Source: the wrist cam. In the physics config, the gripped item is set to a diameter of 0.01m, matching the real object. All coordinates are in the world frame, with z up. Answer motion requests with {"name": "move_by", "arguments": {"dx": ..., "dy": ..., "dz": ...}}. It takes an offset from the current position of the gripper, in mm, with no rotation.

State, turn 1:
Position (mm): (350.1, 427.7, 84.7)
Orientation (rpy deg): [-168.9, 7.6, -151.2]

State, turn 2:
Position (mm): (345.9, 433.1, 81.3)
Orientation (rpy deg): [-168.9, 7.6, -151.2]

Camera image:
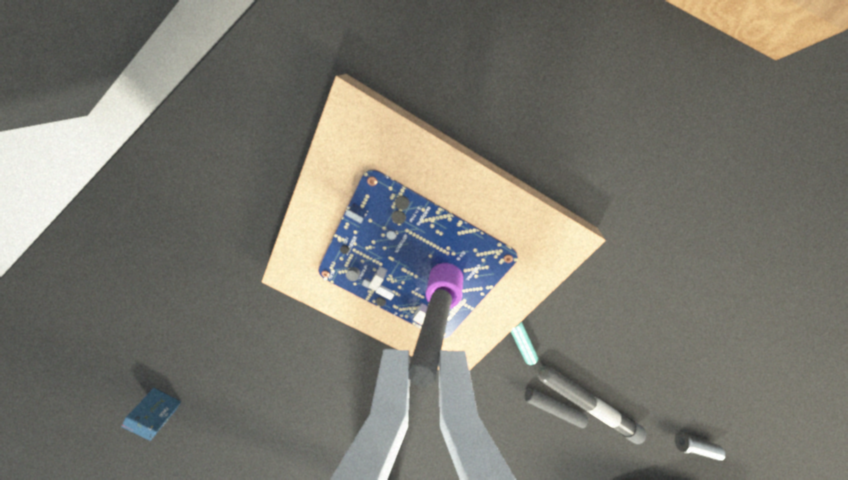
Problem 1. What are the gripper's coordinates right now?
(345.9, 433.1, 81.3)
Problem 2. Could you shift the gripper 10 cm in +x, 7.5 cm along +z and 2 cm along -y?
{"name": "move_by", "arguments": {"dx": 100.0, "dy": -20.0, "dz": 75.0}}
